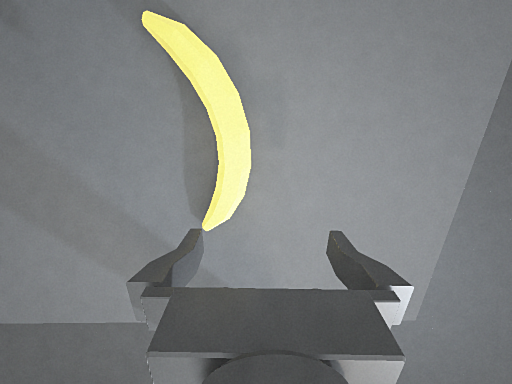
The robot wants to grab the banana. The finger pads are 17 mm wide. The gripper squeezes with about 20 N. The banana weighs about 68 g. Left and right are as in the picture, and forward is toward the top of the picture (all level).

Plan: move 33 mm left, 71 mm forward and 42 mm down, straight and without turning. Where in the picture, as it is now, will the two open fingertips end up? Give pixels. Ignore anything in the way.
[158, 112] and [273, 114]

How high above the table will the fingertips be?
40 mm

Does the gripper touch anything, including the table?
No

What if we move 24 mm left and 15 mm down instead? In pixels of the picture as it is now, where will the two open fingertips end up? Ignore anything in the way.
[172, 227] and [285, 228]

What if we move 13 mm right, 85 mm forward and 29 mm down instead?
[223, 88] and [354, 89]

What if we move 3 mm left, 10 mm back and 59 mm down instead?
[215, 209] and [303, 211]

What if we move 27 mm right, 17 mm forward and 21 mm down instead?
[248, 200] and [362, 202]
